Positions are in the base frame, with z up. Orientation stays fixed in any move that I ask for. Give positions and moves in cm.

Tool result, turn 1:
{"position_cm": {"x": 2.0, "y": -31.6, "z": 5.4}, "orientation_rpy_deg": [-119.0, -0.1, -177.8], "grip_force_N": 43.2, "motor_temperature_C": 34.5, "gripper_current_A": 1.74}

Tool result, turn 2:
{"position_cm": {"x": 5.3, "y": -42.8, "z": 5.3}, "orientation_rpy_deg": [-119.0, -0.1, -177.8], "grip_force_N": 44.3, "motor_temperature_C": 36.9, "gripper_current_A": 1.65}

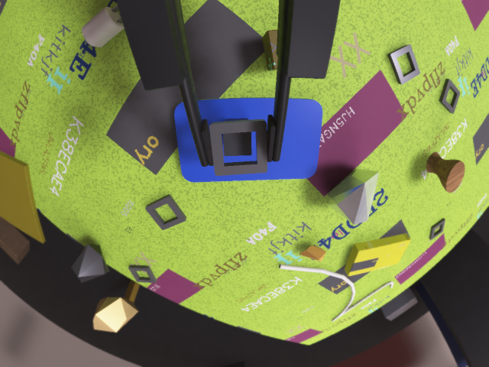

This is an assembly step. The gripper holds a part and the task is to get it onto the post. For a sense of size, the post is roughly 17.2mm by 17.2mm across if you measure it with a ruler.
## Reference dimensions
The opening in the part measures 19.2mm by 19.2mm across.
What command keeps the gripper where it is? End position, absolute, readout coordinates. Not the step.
{"x": 5.3, "y": -42.8, "z": 5.3}
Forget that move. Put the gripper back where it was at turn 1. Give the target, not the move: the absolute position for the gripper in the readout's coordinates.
{"x": 2.0, "y": -31.6, "z": 5.4}
